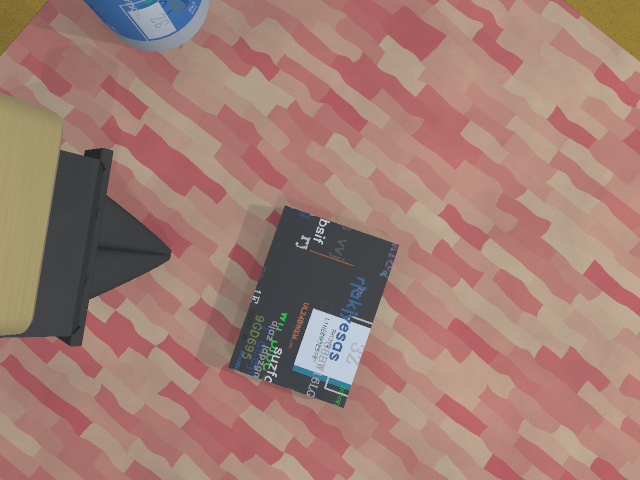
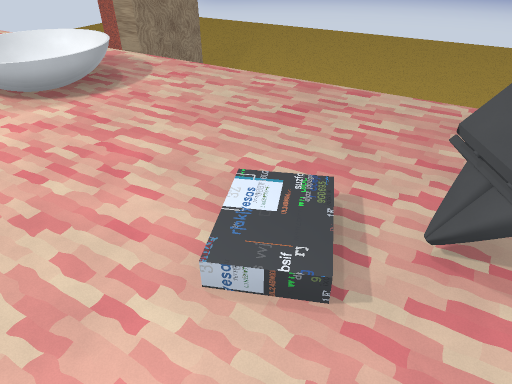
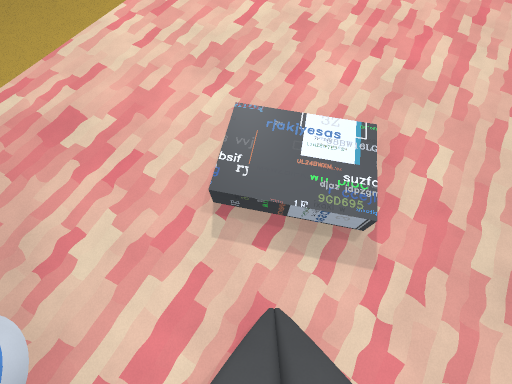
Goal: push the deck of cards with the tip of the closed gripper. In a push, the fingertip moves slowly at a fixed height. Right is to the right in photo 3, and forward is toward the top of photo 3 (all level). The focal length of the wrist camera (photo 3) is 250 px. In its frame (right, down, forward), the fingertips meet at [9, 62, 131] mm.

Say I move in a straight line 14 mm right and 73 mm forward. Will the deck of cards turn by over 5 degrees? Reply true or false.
false

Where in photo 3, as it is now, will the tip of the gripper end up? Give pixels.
[291, 185]

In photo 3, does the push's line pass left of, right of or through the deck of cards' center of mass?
Through it
